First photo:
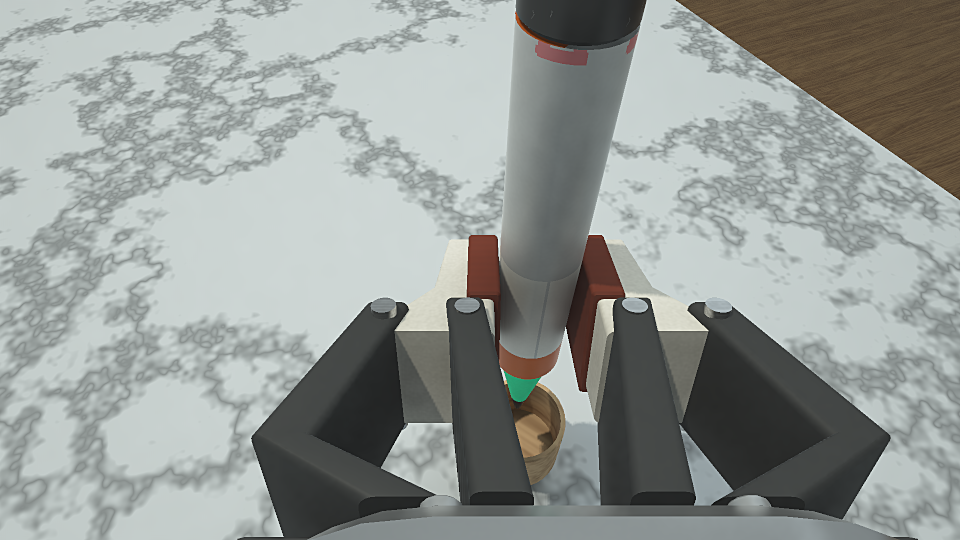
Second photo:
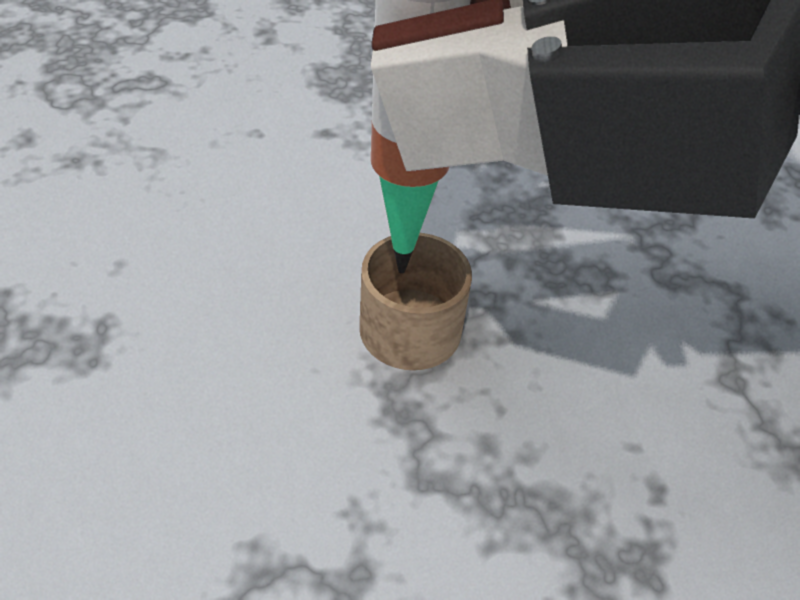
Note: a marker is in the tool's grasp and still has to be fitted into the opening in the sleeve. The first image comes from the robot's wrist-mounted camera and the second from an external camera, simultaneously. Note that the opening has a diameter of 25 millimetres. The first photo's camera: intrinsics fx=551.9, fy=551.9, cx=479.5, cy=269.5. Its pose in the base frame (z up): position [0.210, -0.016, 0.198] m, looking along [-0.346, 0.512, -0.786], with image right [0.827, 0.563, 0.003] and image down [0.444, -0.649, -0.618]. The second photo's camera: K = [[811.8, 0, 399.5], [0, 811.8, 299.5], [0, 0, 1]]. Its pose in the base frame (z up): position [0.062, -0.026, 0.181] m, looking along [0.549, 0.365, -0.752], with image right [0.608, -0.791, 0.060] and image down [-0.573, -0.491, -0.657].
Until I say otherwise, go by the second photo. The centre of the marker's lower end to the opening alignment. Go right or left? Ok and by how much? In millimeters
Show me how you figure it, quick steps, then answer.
Bottom at (401, 271), opening at (417, 270)
Gap along the axis ≈ 0.2 mm
Pushed straight in, it lands at (401, 271)
Its miss has a component of 15.2 px left
Scale that way ≈ 3.98 px/mm
Offset = 15.2 / 3.98 = 3.8 mm
Final answer: 3.8 mm right

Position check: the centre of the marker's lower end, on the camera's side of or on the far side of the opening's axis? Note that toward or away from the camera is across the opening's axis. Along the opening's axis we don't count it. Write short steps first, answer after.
The second photo: bottom at (401, 271), opening at (417, 270)
The first photo: bottom at (517, 406), opening at (521, 417)
Let g be the gap along the axis, d the offset away from the second photo's camera, and s the offset to the right in the second photo
s ≈ -3.8 mm
In the second photo it looks -0.7 mm out along the axis: 0.69 g + 0.73 d + 0.01 s = -0.7
In the first photo it looks -1.7 mm across the axis (right is positive): 0.99 d + 0.16 s = -1.7
Solving: g = 0.2 mm, d = -1.1 mm
Final answer: Camera's side

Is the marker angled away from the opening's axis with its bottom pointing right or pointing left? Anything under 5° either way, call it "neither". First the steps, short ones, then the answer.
Bottom at (401, 271)
50 mm back along its center line: (414, 102)
If it were straight, that would be at (416, 104)
The difference has a component of 2.2 px left
At about 4.88 px/mm, that's 2.2 / 4.88 = 0.5 mm
Its back end leans asin(0.5 / 50) = 1° that way, so its bottom points right
Final answer: neither

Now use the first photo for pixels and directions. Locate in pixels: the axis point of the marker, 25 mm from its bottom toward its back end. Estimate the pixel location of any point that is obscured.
(523, 368)

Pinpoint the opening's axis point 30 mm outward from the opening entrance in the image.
(527, 372)

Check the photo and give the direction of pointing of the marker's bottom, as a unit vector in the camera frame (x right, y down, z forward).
[-0.01, 0.62, 0.78]

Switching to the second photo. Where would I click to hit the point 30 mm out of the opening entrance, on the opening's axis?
(427, 178)

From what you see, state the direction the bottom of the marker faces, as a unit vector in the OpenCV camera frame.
[-0.05, 0.67, 0.74]

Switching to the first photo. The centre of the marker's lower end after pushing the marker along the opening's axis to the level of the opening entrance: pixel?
(517, 406)

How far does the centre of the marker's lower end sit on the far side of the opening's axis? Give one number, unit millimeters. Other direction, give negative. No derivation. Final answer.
3.6

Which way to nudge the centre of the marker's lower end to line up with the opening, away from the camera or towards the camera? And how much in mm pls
3.6 mm towards
